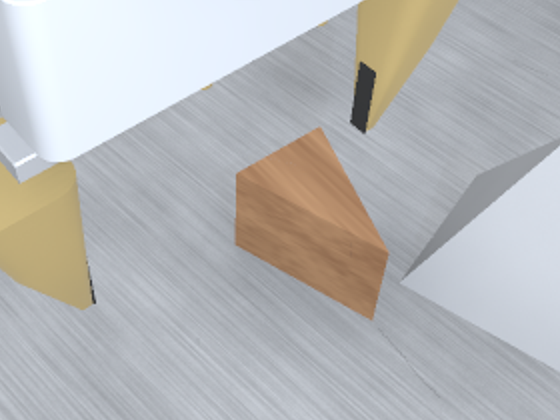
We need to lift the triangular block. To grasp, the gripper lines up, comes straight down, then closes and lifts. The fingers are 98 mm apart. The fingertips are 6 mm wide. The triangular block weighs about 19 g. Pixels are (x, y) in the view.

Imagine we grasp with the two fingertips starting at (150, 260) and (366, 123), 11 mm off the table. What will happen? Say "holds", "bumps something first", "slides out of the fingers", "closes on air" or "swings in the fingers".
slides out of the fingers
